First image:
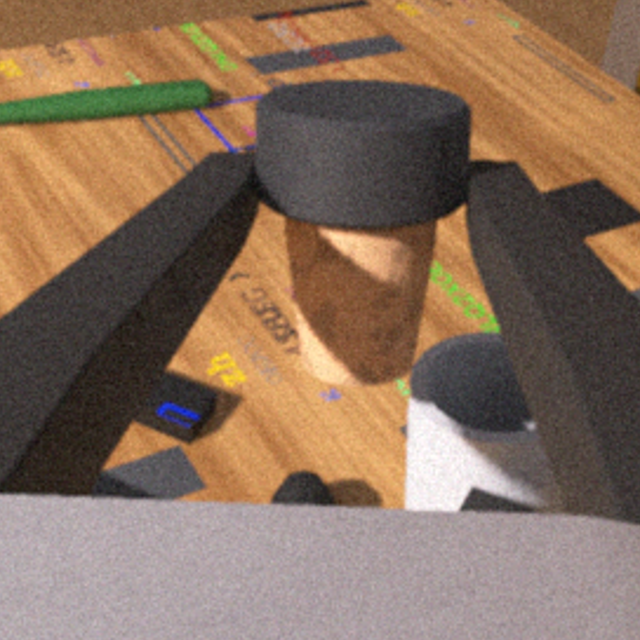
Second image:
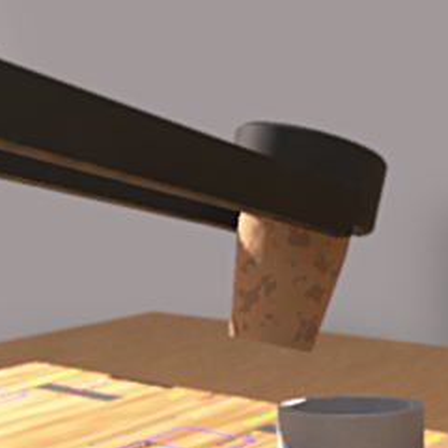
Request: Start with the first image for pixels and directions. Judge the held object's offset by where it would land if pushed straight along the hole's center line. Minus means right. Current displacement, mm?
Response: 22.8 mm

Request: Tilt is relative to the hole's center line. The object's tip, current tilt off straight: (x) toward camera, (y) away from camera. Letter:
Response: x

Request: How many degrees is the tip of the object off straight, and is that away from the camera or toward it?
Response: 14°, toward the camera

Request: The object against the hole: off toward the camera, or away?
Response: toward the camera

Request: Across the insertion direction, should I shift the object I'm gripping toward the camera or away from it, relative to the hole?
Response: I should shift it away from the camera.
